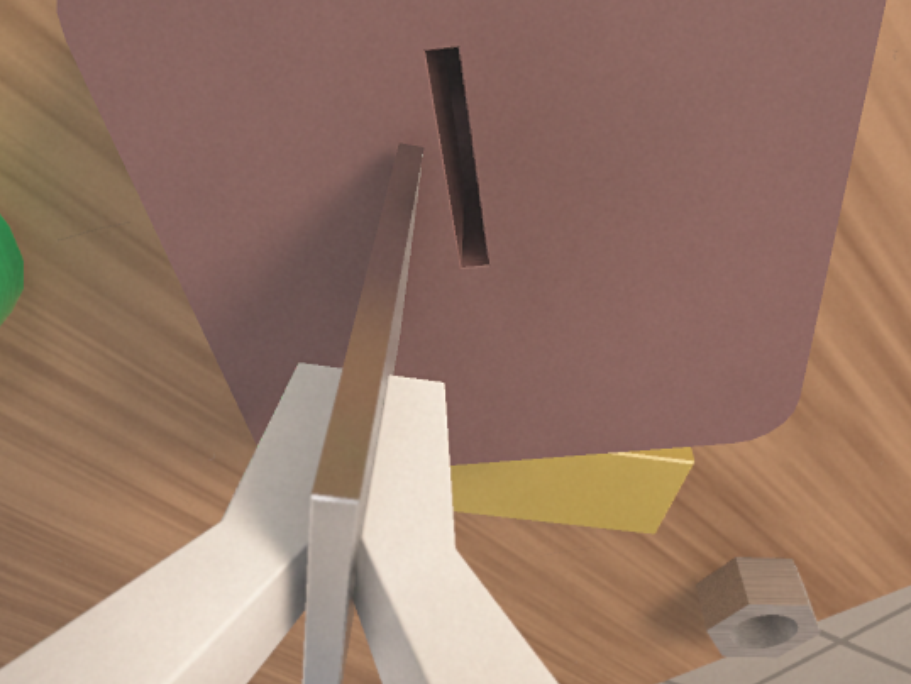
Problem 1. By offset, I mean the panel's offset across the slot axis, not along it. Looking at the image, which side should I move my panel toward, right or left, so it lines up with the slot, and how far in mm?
Right, 7 mm

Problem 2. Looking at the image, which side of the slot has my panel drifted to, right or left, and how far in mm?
Left, 7 mm

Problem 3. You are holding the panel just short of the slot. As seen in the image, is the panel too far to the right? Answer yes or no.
No

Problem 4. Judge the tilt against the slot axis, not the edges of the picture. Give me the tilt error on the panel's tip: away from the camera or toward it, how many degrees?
Away from the camera, 3°

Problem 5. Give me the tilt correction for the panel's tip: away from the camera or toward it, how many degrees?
Toward the camera, 3°

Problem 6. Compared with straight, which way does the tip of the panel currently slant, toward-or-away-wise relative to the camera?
Away from the camera

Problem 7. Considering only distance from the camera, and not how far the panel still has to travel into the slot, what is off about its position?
It is too far from the camera

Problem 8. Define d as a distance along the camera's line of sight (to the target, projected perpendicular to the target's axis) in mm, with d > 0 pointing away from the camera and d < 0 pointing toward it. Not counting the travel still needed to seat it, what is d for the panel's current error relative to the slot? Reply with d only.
12

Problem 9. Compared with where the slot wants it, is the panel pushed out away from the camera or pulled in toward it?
Pushed out

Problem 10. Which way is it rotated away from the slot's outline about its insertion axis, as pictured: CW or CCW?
CW

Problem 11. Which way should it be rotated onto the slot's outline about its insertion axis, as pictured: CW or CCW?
CCW

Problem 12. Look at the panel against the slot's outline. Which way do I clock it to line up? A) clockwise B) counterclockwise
B
